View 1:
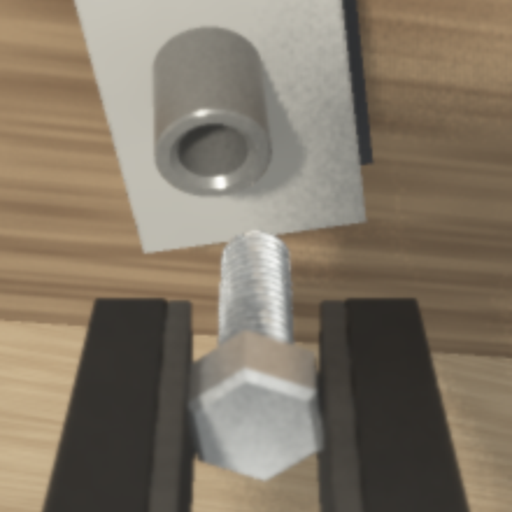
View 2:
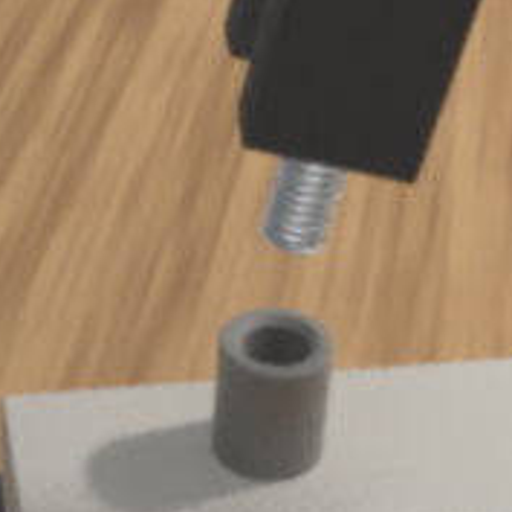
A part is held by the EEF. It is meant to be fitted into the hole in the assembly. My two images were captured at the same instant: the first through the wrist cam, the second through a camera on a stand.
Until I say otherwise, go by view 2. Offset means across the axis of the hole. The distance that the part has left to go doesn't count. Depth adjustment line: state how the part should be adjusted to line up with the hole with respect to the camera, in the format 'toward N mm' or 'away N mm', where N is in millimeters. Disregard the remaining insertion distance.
away 4 mm
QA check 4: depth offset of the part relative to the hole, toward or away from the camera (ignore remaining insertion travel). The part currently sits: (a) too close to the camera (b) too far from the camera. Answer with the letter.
a
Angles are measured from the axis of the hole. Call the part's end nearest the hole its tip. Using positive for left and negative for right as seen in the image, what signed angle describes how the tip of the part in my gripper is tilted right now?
11°
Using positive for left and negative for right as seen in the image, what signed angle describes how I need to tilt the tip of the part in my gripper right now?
-11°
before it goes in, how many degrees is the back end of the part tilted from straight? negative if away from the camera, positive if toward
-5°
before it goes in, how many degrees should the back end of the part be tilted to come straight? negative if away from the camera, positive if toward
+5°
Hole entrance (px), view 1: (213, 156)
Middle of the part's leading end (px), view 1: (255, 257)
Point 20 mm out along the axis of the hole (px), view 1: (221, 276)
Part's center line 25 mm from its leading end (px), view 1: (255, 403)
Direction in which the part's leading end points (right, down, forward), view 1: [0.00, -0.53, 0.85]
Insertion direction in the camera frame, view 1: [-0.07, -0.68, 0.73]
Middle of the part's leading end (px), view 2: (290, 238)
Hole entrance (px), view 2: (276, 339)
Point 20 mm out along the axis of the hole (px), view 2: (289, 201)
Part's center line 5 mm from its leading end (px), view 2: (302, 201)
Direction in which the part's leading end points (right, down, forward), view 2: [-0.29, 0.83, 0.47]
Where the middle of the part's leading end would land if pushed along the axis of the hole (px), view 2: (279, 359)
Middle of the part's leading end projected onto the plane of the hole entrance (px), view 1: (246, 155)
